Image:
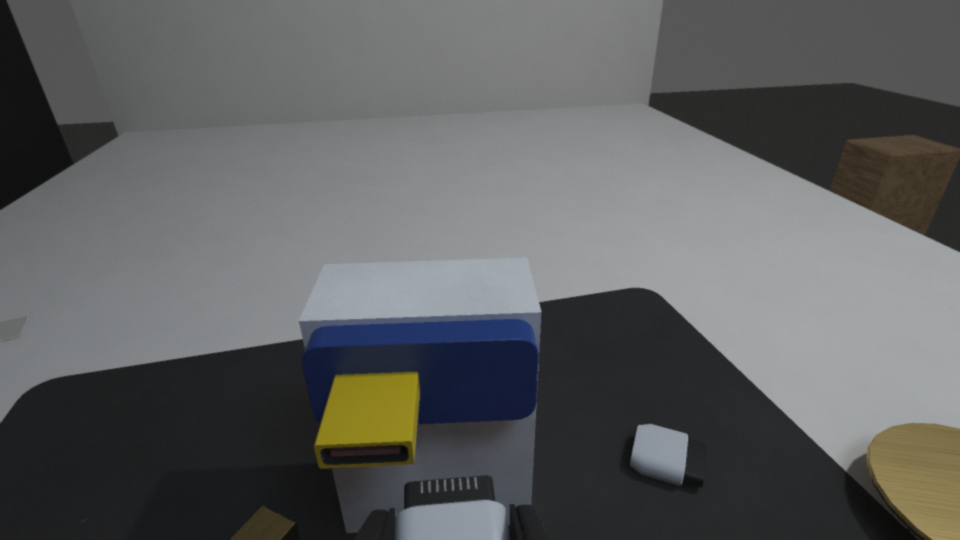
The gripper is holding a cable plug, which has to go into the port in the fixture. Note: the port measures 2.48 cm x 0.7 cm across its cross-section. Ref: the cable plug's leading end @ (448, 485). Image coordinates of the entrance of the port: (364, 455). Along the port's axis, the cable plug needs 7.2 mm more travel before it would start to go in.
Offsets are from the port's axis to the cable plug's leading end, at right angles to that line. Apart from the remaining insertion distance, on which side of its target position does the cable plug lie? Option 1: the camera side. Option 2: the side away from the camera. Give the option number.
2

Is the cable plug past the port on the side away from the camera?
Yes

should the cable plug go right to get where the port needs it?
no

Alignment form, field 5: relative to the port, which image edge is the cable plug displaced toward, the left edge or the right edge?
Right edge

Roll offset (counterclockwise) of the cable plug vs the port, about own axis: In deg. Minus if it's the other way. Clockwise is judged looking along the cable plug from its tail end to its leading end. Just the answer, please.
-1

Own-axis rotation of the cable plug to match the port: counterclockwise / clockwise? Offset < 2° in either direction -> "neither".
neither
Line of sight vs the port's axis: 49°

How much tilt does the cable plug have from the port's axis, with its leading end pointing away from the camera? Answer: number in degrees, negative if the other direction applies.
-4
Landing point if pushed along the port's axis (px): (448, 464)

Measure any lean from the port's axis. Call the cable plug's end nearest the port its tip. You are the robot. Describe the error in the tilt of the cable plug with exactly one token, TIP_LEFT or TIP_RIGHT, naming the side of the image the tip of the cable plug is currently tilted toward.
TIP_LEFT
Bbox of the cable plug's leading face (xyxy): [403, 474, 492, 496]
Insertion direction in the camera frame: [-0.04, -0.49, 0.87]
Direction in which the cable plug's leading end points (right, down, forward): [-0.10, -0.55, 0.83]
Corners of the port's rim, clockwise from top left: (318, 448), (407, 444), (409, 461), (323, 465)
